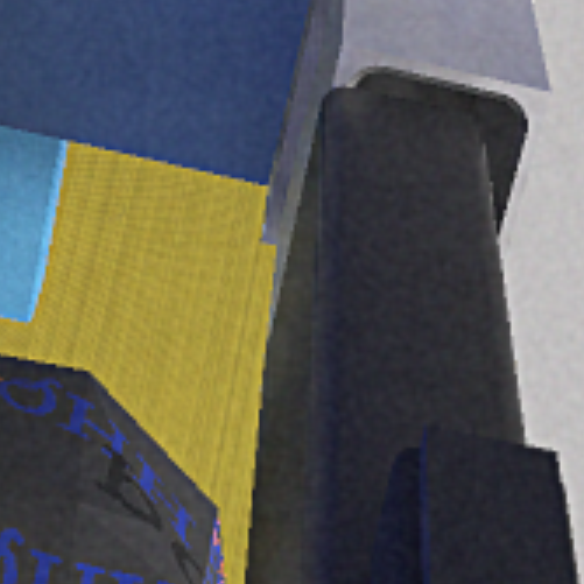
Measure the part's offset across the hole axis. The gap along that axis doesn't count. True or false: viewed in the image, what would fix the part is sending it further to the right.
True
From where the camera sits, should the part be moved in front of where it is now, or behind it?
in front
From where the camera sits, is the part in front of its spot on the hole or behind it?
behind
